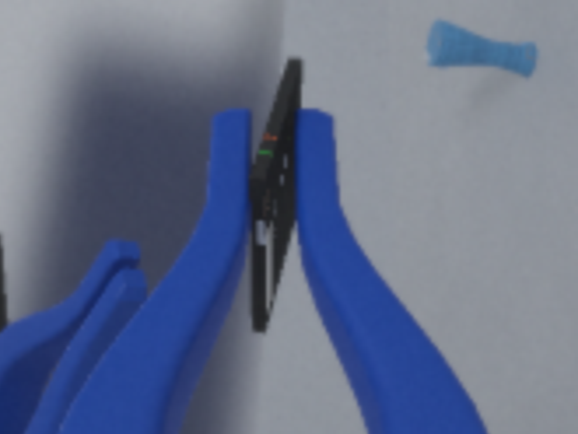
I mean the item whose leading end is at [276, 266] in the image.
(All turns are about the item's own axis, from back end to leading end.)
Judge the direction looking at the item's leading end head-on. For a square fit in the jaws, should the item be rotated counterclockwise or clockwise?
clockwise

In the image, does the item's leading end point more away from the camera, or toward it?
away

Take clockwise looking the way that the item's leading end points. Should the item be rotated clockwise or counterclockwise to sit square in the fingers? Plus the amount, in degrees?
counterclockwise, 12.7°

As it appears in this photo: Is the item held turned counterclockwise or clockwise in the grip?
clockwise
